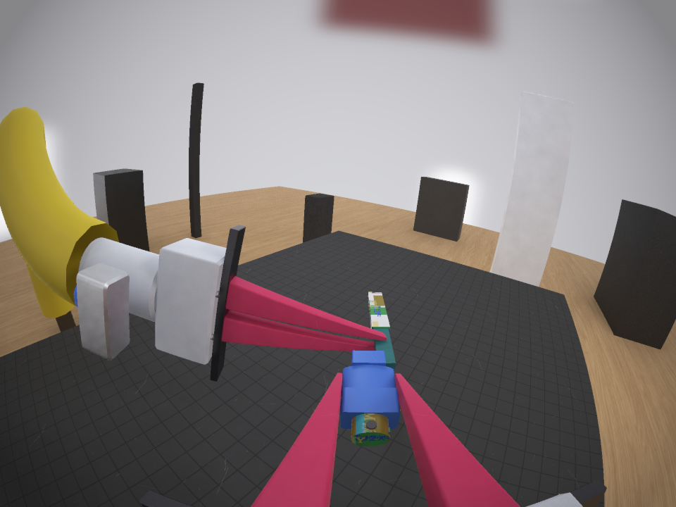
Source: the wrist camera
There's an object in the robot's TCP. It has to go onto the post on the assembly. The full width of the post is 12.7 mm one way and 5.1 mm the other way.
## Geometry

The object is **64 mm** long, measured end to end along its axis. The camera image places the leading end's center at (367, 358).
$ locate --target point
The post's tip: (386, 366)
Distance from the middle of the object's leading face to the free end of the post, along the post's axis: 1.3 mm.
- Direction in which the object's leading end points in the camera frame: [0.06, -0.36, 0.93]
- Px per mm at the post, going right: 1.5
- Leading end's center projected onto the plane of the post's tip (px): (367, 357)
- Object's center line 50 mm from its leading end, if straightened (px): (370, 407)
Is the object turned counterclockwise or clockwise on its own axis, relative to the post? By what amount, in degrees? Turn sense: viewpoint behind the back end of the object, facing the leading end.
0°
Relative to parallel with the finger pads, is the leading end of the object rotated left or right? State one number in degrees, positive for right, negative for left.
0
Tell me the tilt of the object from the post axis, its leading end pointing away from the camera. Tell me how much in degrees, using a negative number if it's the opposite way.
-10
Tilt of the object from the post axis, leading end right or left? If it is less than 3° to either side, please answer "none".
none
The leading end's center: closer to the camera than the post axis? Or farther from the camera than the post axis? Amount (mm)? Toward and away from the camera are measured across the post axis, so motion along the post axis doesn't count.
Closer, 9 mm
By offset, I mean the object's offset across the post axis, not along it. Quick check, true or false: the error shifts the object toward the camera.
True
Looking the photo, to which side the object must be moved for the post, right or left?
Right
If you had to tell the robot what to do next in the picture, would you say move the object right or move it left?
I'd say move it right.
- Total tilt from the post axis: 10°
